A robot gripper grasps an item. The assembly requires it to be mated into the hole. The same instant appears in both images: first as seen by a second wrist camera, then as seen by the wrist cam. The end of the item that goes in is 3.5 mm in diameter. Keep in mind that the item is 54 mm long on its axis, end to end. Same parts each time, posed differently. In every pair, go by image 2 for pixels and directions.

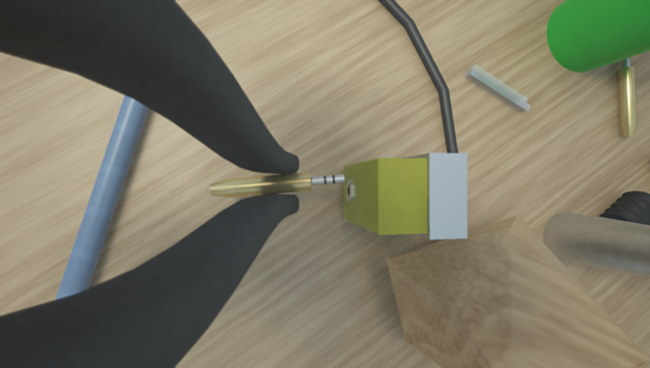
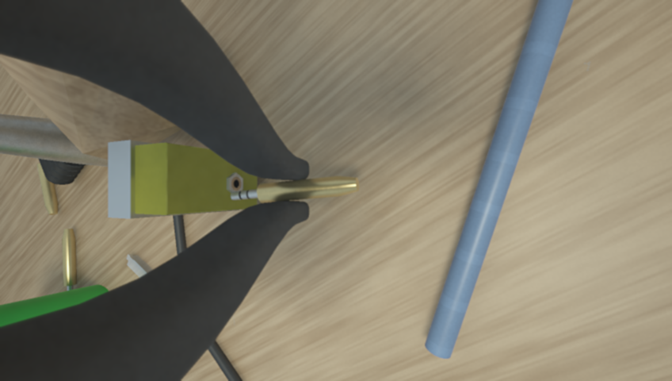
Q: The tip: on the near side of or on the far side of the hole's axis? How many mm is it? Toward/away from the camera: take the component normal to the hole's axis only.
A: Near side, 5.7 mm
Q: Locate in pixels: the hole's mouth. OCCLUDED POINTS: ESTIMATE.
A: (236, 183)
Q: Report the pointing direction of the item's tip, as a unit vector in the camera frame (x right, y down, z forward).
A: [-0.95, 0.08, 0.30]

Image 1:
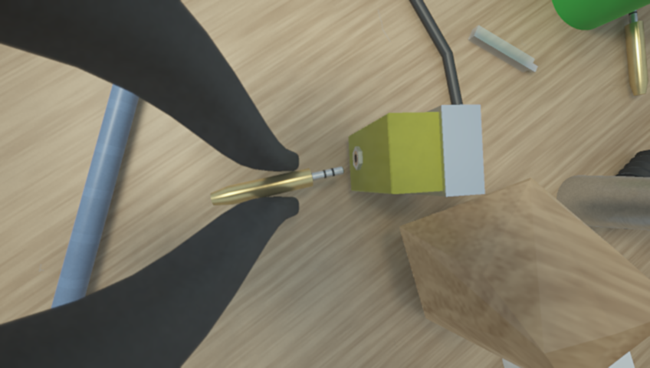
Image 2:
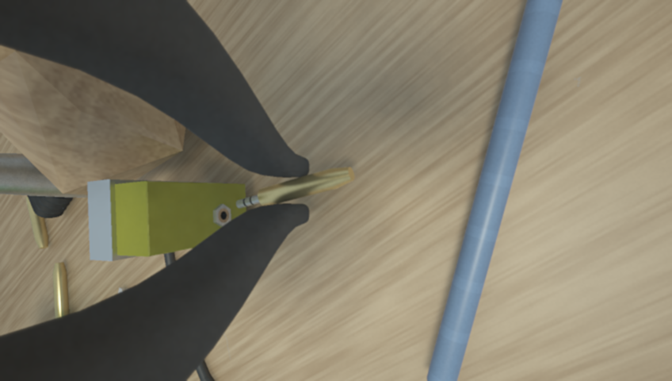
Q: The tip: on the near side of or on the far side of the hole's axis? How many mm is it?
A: Far side, 3.8 mm
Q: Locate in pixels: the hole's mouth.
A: (223, 215)
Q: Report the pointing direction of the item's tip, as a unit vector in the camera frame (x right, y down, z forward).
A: [-0.88, 0.22, 0.43]

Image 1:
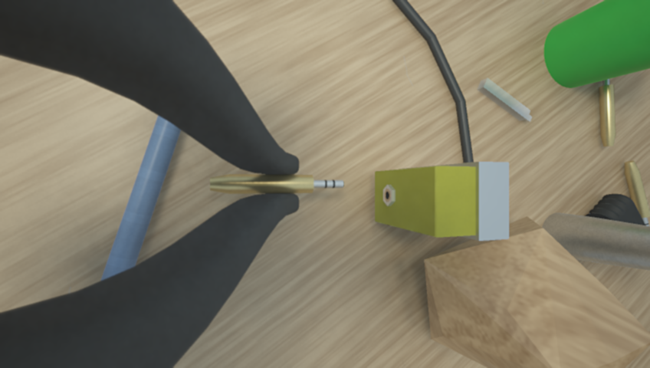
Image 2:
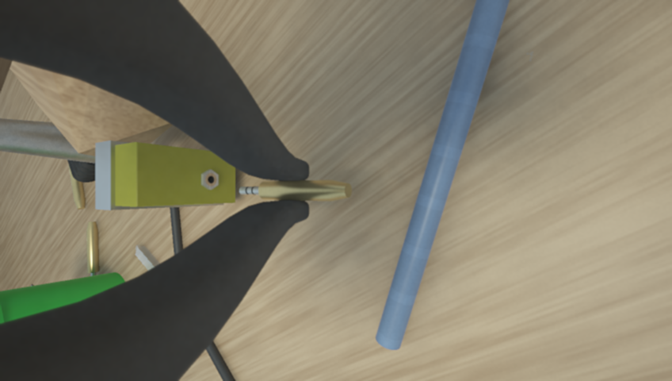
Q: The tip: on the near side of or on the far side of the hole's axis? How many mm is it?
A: Near side, 0.5 mm
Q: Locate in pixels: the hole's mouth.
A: (211, 179)
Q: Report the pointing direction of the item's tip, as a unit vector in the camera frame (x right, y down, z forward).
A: [-0.84, 0.00, 0.54]

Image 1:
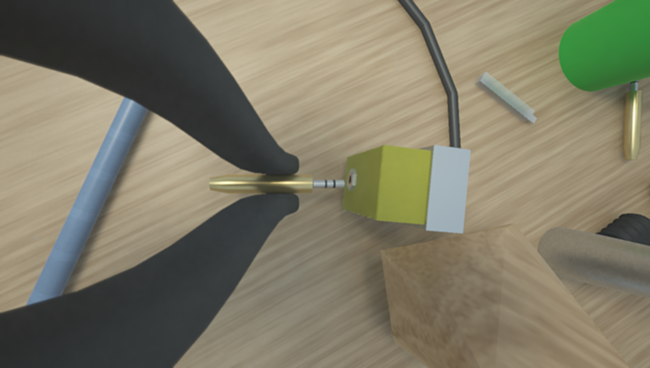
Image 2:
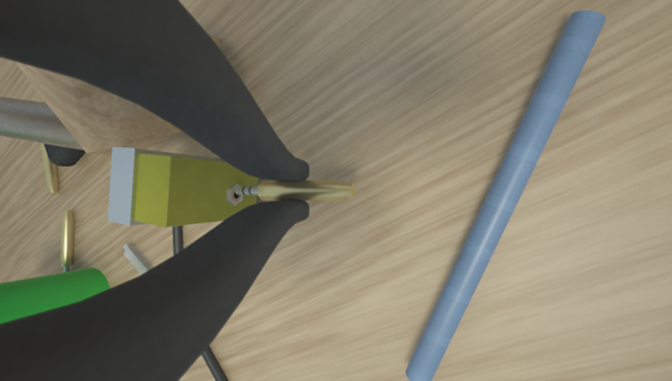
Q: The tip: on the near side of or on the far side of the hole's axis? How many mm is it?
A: Near side, 3.4 mm
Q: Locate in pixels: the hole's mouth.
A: (236, 194)
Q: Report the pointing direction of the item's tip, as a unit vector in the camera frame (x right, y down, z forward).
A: [-0.90, 0.00, 0.44]

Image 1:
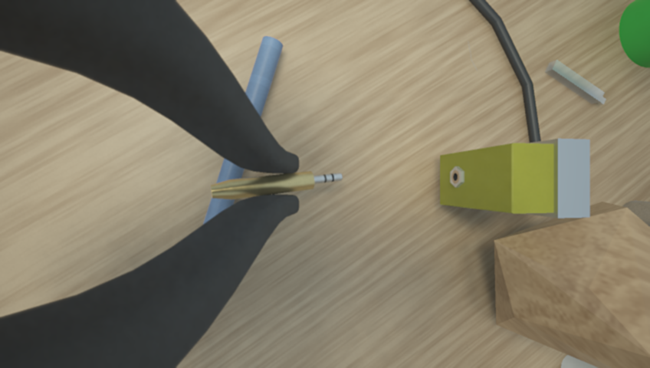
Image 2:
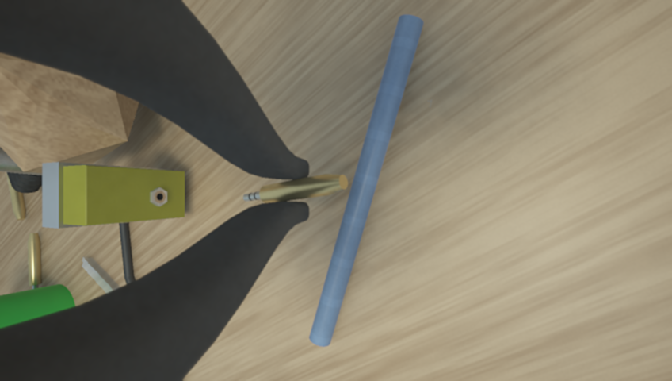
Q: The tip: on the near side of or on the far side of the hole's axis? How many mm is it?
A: Far side, 2.7 mm
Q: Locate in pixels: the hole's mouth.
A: (159, 196)
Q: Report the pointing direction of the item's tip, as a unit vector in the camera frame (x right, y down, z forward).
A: [-0.79, 0.11, 0.60]

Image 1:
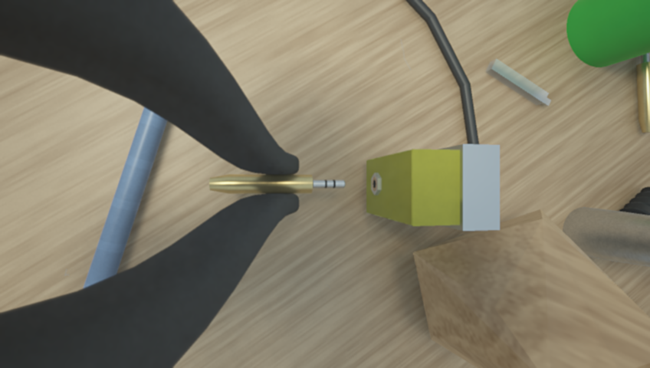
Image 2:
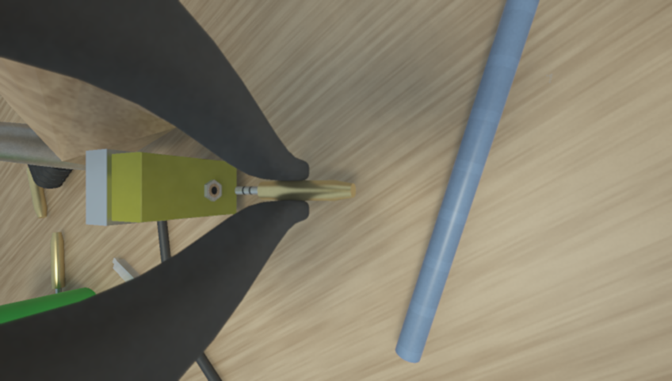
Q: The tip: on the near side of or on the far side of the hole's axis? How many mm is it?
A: 0.0 mm
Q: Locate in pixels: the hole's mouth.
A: (214, 190)
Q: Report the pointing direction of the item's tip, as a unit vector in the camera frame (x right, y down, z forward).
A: [-0.90, 0.00, 0.44]
